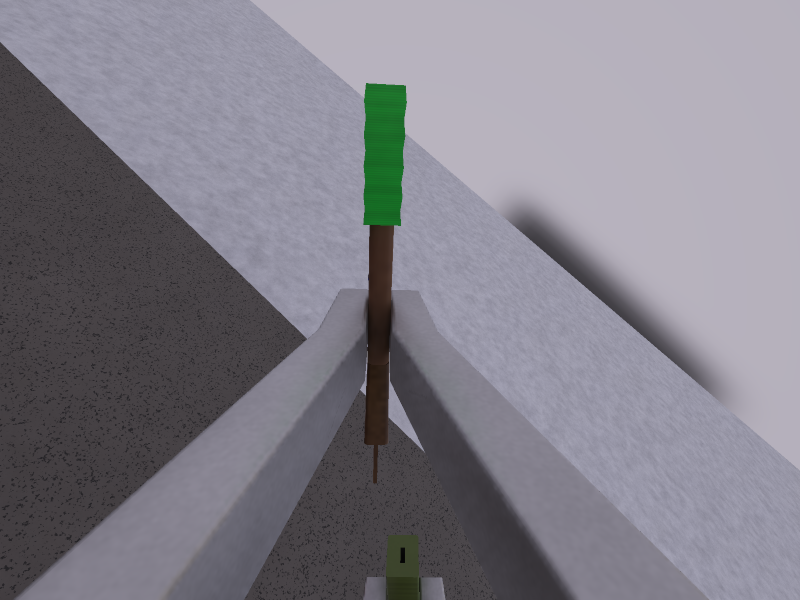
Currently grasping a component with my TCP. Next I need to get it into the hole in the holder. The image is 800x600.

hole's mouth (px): [402, 555]
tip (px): [375, 477]
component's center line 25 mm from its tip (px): [377, 395]
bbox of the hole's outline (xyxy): [400, 547, 405, 562]
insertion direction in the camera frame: [0.03, 0.92, 0.40]
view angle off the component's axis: 42.3°
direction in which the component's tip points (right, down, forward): [-0.04, 0.92, 0.40]
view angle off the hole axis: 33.7°
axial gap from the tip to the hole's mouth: 21.0 mm
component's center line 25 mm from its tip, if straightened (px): [368, 395]
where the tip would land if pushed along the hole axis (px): [379, 534]
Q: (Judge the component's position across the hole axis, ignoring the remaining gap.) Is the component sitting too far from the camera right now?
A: Yes
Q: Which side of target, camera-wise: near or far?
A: Far.
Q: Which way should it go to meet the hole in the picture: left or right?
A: Right
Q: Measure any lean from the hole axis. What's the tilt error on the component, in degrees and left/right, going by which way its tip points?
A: 4.2° left
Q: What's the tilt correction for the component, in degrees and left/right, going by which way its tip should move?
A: 4.2° right
